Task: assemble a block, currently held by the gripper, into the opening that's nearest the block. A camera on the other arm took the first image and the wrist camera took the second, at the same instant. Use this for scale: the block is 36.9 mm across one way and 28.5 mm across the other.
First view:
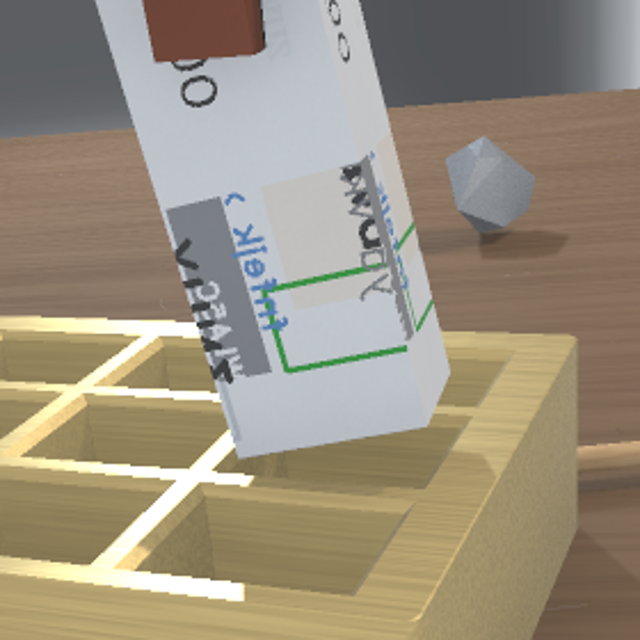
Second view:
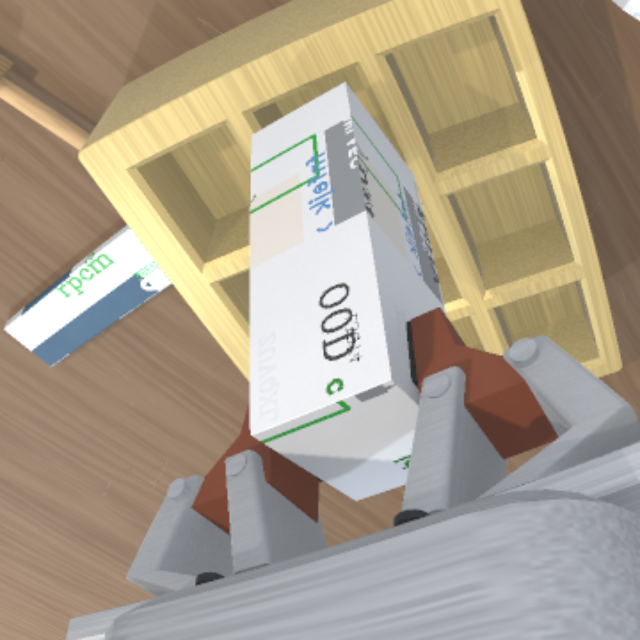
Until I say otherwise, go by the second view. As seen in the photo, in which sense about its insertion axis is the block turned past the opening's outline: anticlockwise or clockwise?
anticlockwise

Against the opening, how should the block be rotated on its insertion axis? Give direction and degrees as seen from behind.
Clockwise 7°

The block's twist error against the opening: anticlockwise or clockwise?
The twist error is anticlockwise.

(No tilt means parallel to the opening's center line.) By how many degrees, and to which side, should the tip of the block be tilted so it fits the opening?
5° to the right

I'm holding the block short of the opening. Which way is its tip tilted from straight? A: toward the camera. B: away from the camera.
A

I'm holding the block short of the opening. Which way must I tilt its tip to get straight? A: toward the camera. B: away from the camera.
B

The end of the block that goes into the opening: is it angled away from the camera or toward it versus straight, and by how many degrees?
Toward the camera, 10°

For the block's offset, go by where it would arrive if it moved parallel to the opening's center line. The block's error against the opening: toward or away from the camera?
Toward

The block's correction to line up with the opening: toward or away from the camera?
Away
